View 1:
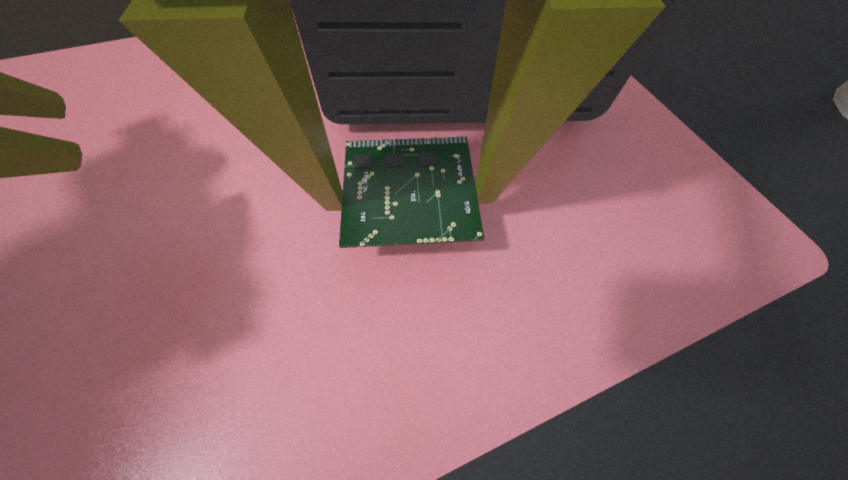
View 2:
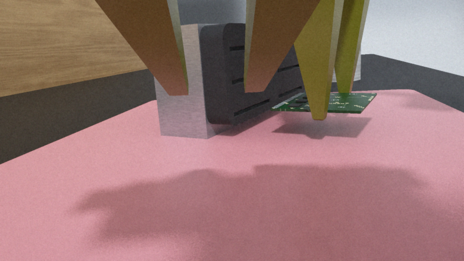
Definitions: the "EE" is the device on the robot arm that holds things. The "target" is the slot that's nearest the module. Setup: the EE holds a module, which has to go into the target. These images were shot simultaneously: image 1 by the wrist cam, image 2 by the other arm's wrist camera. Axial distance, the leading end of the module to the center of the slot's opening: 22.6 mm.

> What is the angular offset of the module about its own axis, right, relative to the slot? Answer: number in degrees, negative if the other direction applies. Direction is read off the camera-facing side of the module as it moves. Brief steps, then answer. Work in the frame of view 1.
Across its leading end, its midline runs from (348, 142) to (465, 137)
Matched to the slot, that would run from (347, 140) to (464, 138)
So it's rolled about 2° left
Answer: -2
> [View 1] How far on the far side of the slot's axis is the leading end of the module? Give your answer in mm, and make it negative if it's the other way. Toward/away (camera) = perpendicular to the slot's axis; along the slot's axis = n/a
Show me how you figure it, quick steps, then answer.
View 1: leading end at (407, 139), slot at (395, 112)
View 2: leading end at (286, 100), slot at (253, 106)
Let g be the gap along the axis, d the offset away from view 1's camera, and s the offset to the right in view 1
s ≈ 5.1 mm
In view 1 it looks 11.6 mm out along the axis: 0.65 g + 0.76 d - 0.02 s = 11.6
In view 2 it looks -4.8 mm across the axis (down is positive): 0.98 d - 0.2 s = -4.8
Solving: g = 22.5 mm, d = -3.9 mm
Answer: -3.9
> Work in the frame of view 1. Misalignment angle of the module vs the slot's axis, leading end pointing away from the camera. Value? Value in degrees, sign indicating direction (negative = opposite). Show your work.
If it were straight, the module would be seen about 44° from end-on
It's seen about 44° from end-on
Its rear end leans 44 - 44 = 0°
Answer: 0
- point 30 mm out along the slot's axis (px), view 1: (396, 158)
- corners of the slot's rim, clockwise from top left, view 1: (337, 111), (451, 109), (450, 114), (338, 115)
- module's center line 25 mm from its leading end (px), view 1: (409, 182)
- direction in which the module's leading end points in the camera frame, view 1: [-0.06, -0.88, 0.47]
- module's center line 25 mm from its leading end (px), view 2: (322, 101)
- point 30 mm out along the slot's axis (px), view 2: (294, 108)
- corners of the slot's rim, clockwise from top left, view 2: (234, 112), (269, 98), (270, 102), (234, 116)
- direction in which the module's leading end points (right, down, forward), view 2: [-0.87, -0.06, 0.49]
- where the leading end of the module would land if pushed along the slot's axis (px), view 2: (256, 100)
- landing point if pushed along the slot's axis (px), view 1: (405, 106)
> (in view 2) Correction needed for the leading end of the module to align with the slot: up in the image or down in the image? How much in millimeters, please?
4.8 mm down
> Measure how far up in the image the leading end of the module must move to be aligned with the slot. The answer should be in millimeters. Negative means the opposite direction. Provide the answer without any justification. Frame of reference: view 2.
-4.8
